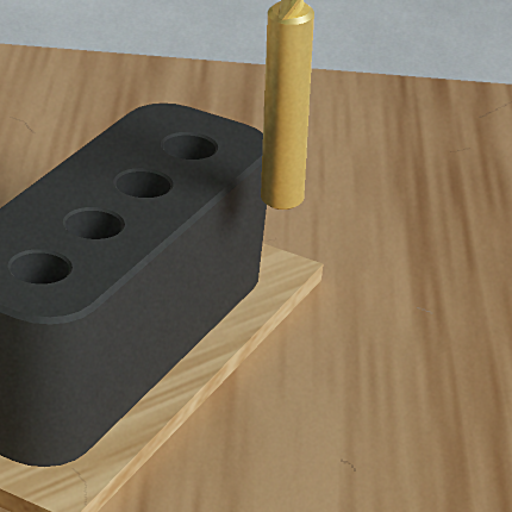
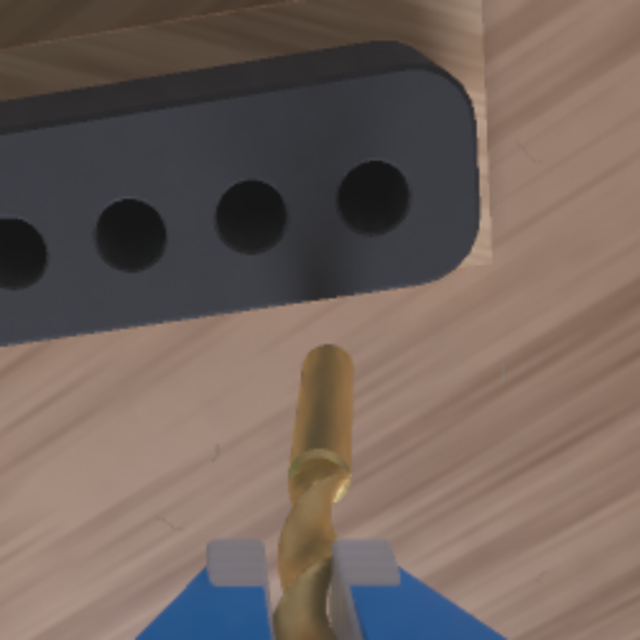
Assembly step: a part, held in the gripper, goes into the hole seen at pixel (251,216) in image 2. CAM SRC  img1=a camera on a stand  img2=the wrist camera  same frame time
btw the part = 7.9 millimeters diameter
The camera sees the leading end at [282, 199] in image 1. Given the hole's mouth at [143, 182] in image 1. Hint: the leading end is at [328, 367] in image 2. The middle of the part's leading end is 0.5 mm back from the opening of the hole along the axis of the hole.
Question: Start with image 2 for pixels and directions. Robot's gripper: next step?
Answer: Swing the part's rear end 7° right, pivoting on its leading end. Shift the part 6 mm left and 25 mm to the near side. Then push it straight in.
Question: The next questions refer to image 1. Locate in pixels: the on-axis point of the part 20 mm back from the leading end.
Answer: [286, 107]
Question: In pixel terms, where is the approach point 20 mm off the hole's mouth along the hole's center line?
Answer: [149, 86]
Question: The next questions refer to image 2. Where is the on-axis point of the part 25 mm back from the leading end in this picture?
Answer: [322, 432]
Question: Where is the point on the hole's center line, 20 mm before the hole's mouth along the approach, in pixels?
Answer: [257, 252]
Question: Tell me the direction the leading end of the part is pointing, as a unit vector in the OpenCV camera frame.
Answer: [0.12, -0.46, 0.88]
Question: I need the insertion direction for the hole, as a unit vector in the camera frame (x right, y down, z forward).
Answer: [0.00, -0.46, 0.89]
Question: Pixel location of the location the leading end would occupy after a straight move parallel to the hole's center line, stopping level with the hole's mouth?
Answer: [327, 366]
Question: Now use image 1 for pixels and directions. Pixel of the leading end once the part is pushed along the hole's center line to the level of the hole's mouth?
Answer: [281, 202]
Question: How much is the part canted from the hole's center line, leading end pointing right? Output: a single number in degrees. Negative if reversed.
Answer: 4
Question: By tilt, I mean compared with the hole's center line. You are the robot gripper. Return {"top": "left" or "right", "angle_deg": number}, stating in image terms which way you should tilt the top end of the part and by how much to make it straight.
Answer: {"top": "right", "angle_deg": 4}
